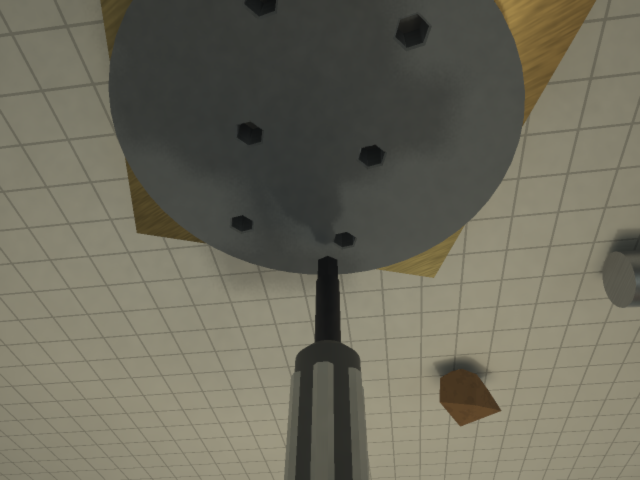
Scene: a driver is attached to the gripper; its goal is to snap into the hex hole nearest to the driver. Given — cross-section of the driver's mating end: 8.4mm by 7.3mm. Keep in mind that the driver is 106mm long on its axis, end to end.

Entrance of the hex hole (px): (344, 240)
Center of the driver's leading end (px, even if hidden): (327, 262)
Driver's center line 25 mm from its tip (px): (327, 315)
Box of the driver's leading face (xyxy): [319, 256, 336, 269]
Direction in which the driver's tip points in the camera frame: [0.00, -0.67, 0.74]
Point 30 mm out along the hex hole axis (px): (344, 304)
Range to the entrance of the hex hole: 17.5 cm
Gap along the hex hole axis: 10.1 mm
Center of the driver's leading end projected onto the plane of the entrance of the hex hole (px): (328, 243)
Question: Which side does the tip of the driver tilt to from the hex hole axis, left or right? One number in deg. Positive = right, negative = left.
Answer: -2
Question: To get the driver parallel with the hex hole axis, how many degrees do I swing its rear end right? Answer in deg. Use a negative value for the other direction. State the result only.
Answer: -2
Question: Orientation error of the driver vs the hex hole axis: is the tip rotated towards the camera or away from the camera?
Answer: Away
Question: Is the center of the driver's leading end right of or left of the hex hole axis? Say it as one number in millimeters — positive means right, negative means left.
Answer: -6.2
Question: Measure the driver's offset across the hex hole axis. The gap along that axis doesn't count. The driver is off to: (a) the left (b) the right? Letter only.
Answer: a
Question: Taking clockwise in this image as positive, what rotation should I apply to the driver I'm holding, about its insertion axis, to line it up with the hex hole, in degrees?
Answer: +11°
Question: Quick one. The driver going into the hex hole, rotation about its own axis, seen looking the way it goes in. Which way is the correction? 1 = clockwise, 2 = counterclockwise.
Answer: 1
